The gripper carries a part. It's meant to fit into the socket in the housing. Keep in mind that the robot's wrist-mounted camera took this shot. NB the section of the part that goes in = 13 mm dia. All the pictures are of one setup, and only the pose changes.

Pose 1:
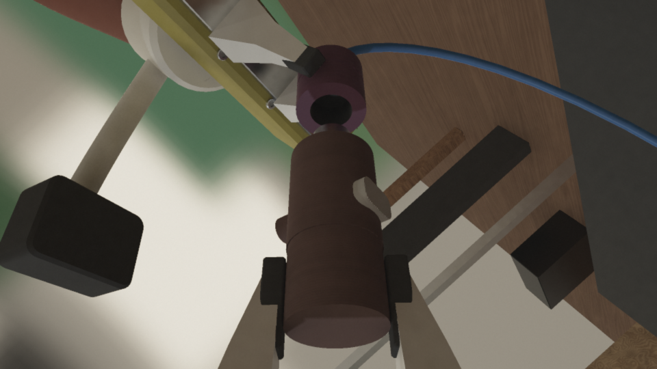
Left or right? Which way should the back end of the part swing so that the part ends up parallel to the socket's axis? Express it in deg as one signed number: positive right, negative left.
0.0

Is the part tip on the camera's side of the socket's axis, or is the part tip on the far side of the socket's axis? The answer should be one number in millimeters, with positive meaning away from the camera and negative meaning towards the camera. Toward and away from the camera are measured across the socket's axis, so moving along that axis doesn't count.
0.0
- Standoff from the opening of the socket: 13.1 mm

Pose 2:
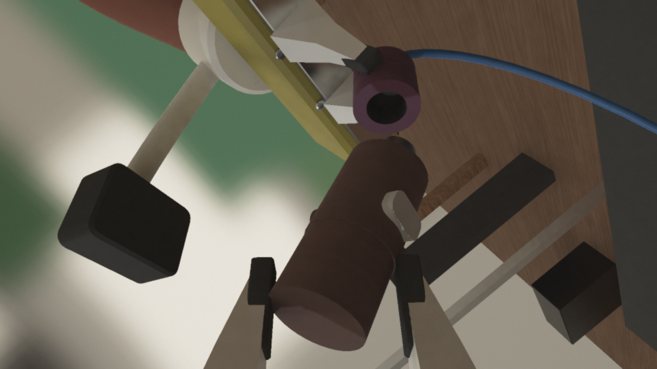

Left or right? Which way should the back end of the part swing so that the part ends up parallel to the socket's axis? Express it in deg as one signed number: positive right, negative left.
20.1
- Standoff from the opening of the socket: 23.1 mm

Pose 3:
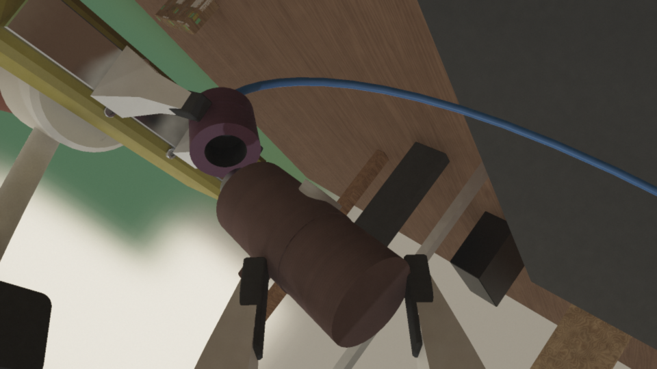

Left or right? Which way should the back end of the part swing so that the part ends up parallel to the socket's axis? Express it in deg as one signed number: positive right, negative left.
-24.8

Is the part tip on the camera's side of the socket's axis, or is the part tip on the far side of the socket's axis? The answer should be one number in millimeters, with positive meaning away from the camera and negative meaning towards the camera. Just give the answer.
1.4
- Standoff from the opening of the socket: 16.1 mm

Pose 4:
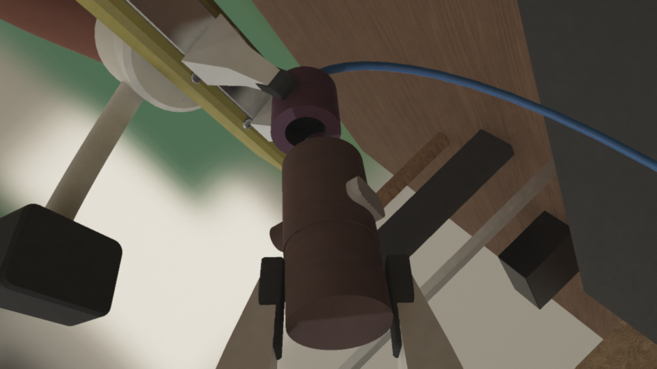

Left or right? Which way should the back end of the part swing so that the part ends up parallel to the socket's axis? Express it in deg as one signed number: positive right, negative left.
-1.5

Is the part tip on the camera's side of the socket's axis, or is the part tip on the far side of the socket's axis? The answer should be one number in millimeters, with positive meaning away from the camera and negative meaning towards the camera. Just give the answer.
-0.5
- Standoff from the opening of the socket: 7.8 mm

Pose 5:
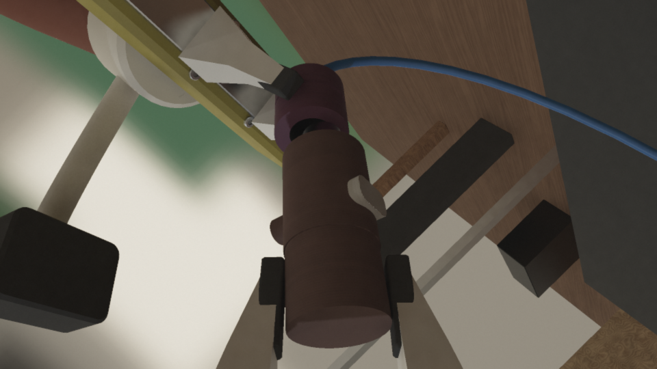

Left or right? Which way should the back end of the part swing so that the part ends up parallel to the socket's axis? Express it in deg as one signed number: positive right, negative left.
-0.7

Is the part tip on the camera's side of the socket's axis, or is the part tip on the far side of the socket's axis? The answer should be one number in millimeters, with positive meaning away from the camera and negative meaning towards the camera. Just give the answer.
0.1
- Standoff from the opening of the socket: 0.3 mm

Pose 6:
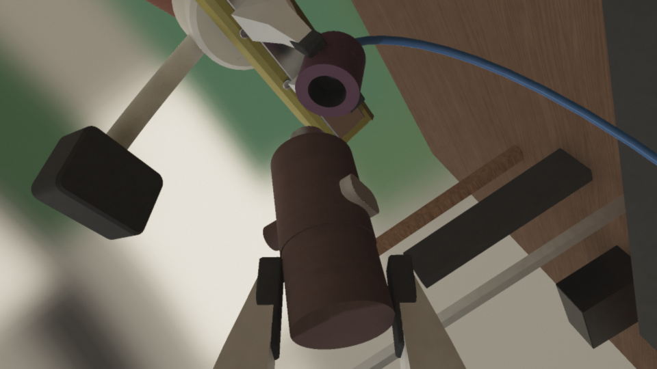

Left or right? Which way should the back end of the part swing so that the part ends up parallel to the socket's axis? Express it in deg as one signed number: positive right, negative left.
-17.6

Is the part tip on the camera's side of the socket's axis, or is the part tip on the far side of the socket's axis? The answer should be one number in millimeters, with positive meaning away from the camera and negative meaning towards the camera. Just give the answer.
-2.1
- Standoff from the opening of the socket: 29.6 mm

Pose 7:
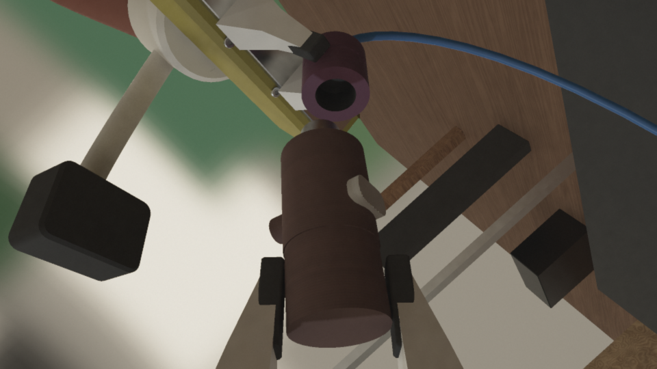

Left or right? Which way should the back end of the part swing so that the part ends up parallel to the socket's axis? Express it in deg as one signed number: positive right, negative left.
-3.9

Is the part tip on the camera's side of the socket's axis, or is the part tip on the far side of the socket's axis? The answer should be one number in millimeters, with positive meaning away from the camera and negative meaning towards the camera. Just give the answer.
-1.5
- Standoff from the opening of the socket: 21.3 mm

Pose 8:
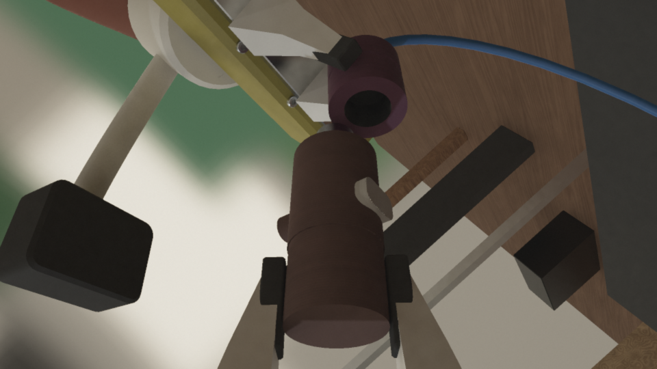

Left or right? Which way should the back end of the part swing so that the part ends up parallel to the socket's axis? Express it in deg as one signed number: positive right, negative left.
1.1

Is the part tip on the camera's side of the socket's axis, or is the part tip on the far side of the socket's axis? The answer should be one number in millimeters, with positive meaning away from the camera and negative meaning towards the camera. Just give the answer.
10.5
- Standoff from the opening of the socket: 0.3 mm
